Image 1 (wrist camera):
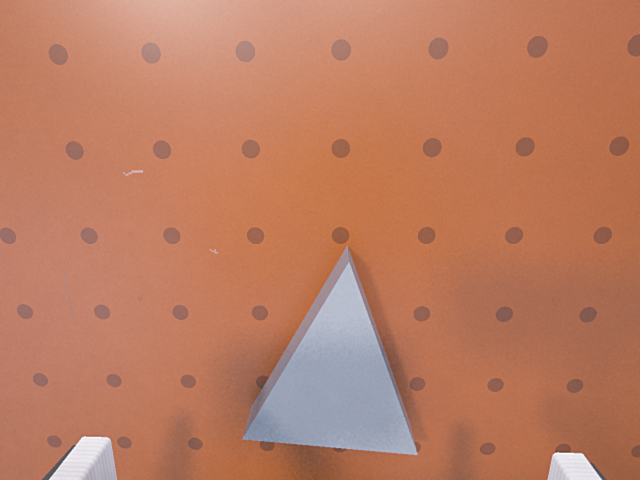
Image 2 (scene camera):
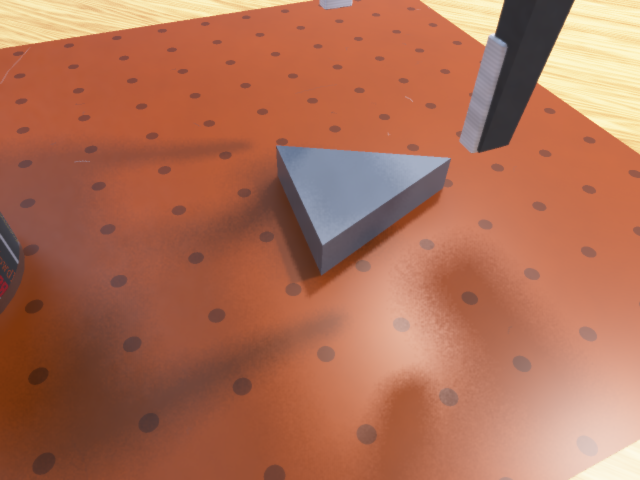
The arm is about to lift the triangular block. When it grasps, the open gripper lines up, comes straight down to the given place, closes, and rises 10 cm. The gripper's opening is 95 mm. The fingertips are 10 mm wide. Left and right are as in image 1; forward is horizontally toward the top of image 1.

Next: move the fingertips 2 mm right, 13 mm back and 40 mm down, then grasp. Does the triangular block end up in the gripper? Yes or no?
No

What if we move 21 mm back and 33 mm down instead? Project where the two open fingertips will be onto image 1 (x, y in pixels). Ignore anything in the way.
(176, 432) and (485, 442)

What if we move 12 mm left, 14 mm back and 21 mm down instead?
(118, 440) and (459, 452)

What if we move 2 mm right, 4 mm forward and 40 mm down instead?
(183, 349) and (492, 357)

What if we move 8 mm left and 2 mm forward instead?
(78, 451) and (510, 466)

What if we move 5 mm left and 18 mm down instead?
(130, 406) and (495, 418)

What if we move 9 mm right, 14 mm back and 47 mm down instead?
(217, 385) and (501, 393)
